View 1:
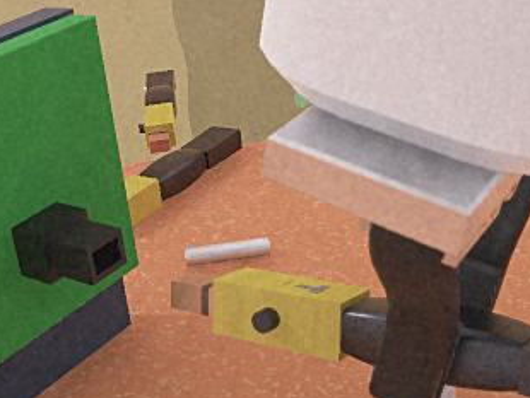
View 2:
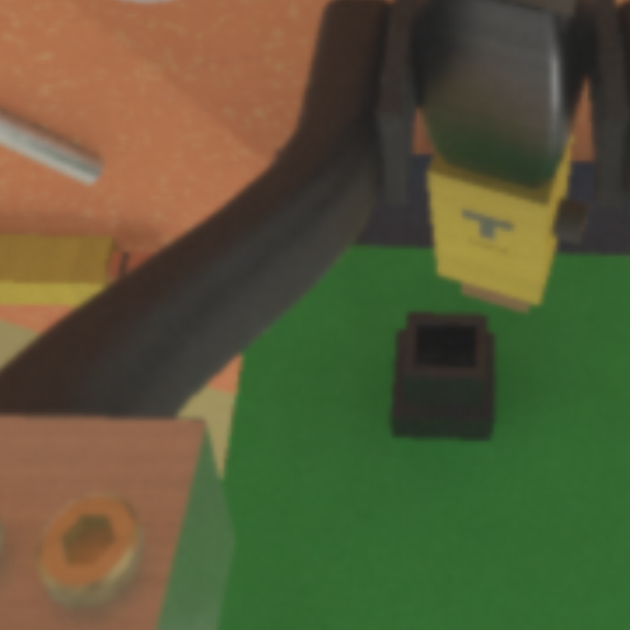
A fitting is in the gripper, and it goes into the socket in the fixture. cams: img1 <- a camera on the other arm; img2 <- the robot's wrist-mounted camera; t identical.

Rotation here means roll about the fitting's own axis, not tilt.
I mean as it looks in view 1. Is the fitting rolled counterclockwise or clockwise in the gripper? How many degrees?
16° clockwise

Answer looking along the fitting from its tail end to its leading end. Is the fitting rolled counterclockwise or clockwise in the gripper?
clockwise
